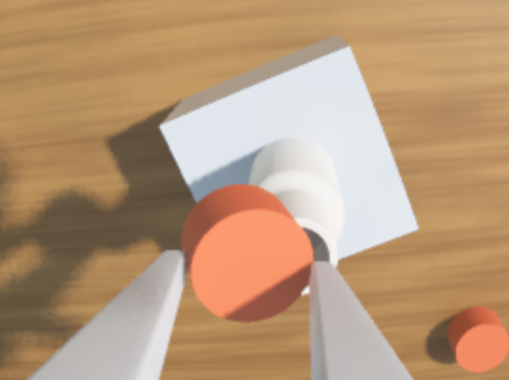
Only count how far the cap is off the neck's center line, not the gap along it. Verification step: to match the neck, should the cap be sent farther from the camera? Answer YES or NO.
YES

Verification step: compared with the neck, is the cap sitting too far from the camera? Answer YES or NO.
NO

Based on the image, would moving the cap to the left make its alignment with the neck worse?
Yes

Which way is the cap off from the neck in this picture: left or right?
left

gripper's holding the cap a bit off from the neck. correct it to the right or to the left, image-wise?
to the right

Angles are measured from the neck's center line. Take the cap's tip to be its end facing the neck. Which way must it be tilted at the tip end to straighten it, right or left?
right

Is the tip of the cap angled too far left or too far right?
Too far left

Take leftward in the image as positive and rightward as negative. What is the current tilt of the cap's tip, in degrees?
16°
